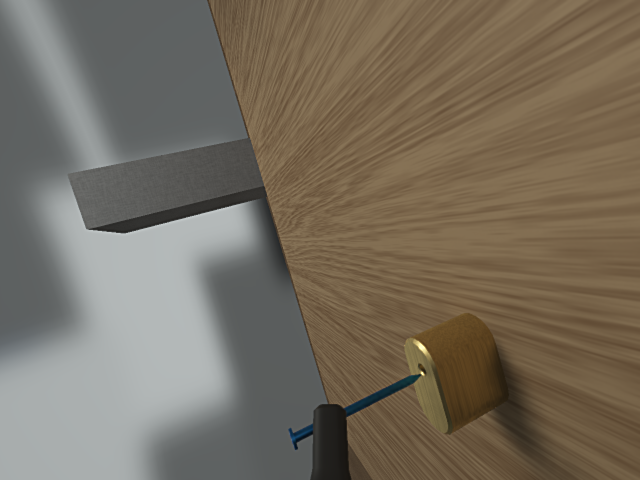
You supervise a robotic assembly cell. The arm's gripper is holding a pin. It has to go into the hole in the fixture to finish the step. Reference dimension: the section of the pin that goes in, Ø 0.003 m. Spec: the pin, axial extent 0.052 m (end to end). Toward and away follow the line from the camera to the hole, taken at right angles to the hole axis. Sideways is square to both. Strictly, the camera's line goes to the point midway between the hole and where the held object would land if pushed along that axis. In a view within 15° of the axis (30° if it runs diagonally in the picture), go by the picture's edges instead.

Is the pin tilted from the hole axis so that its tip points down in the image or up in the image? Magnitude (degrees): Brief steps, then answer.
Tip at (421, 374)
50 mm back along its center line: (297, 436)
If it were straight, that would be at (297, 436)
The difference has a component of 0.0 px down in the image
At about 3.45 px/mm, that's 0.0 / 3.45 = 0.0 mm
Its rear end leans asin(0.0 / 50) = 0° that way
Answer: 0°
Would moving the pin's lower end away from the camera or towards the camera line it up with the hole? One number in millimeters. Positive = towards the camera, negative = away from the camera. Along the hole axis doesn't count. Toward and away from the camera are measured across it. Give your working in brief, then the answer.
Tip at (421, 374), hole at (422, 369)
Gap along the axis ≈ 0.1 mm
Pushed straight in, it lands at (421, 374)
Its miss has a component of 2.6 px away from the camera
Scale that way ≈ 1.11 px/mm
Offset = 2.6 / 1.11 = 2.3 mm
Answer: 2.3
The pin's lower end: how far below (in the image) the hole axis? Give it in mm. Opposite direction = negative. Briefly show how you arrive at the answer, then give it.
Tip at (421, 374), hole at (422, 369)
Gap along the axis ≈ 0.1 mm
Pushed straight in, it lands at (421, 374)
Its miss has a component of 3.9 px down in the image
Scale that way ≈ 3.01 px/mm
Offset = 3.9 / 3.01 = 1.3 mm
Answer: 1.3
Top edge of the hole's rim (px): (419, 364)
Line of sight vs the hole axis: 65°
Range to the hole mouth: 13.4 cm
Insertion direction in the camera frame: [0.91, -0.29, 0.29]
